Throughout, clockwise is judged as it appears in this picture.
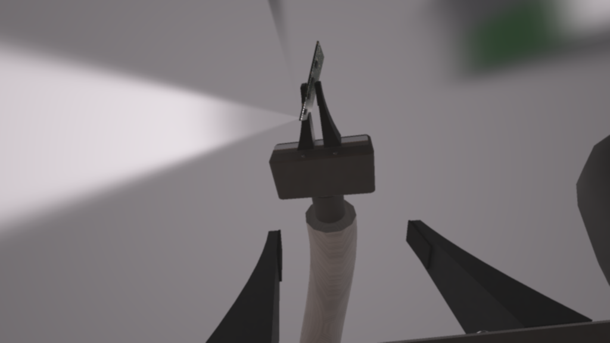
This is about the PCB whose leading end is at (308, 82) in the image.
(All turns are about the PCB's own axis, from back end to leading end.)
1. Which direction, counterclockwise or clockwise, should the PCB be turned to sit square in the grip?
counterclockwise
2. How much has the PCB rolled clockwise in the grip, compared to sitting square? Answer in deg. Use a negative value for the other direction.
20
